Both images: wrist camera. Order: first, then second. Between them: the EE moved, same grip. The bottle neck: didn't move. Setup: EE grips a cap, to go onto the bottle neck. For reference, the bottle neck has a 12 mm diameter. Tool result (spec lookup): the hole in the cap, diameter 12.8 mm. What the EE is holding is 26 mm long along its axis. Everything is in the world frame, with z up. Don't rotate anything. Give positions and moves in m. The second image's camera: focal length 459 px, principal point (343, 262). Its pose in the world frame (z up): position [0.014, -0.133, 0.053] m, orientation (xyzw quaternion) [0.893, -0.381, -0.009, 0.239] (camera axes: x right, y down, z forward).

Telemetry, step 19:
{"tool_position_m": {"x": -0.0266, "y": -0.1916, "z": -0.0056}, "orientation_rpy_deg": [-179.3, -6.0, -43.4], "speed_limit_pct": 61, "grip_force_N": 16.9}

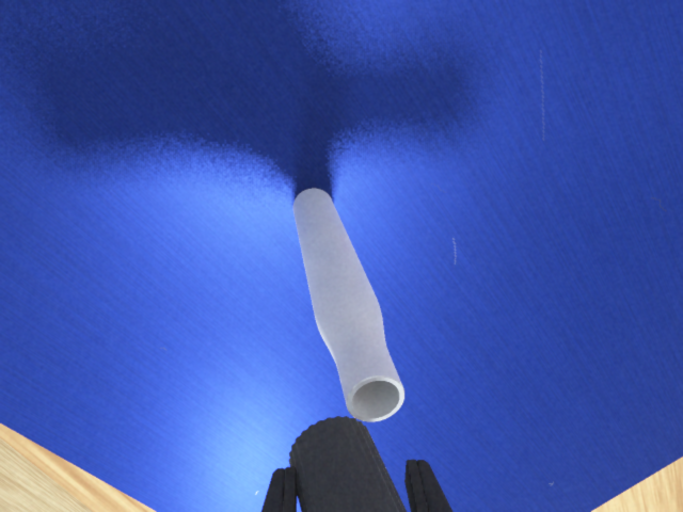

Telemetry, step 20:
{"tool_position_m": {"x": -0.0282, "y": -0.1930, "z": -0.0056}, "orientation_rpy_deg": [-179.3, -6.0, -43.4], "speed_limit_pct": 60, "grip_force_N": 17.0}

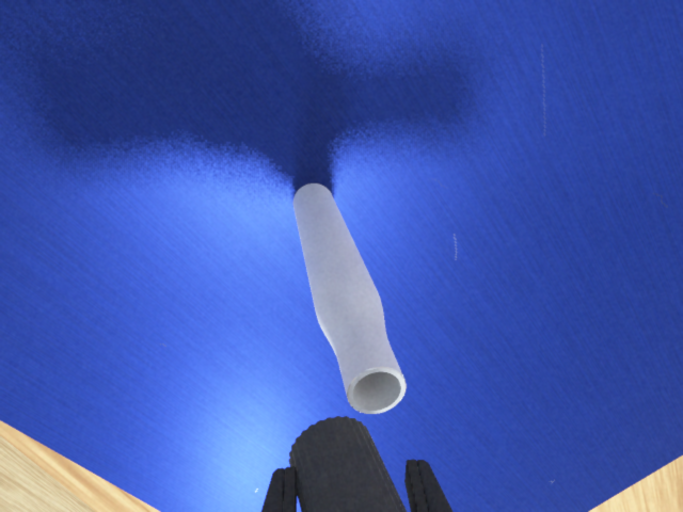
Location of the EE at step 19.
{"x": -0.0266, "y": -0.1916, "z": -0.0056}
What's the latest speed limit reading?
60%
